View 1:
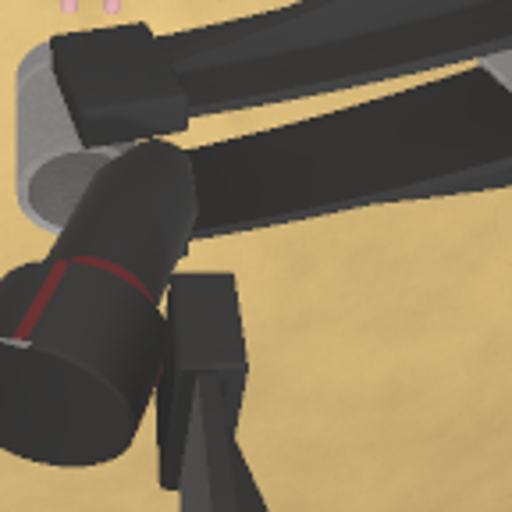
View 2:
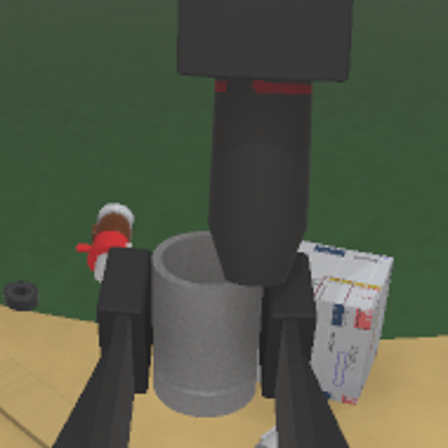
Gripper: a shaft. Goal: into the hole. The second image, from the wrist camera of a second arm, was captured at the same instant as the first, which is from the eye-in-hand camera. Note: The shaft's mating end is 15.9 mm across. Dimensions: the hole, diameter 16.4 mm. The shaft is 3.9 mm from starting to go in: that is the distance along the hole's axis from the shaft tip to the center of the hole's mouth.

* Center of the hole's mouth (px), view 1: (81,191)
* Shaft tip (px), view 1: (160,163)
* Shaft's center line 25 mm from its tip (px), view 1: (109,267)
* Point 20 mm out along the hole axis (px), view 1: (89,275)
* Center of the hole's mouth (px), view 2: (208,258)
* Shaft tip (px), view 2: (254,279)
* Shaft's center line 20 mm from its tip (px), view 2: (260,164)
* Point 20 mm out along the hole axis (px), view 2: (211,164)
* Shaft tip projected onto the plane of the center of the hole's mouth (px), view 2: (253,297)
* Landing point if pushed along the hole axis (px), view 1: (157,149)
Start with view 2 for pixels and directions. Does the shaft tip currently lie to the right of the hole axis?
Yes
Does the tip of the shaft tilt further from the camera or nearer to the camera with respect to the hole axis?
Nearer
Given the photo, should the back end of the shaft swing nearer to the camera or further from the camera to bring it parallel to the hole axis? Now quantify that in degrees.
Nearer, 22 deg
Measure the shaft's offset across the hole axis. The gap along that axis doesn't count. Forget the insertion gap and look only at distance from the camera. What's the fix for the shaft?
Move it away from the camera.
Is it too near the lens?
Yes
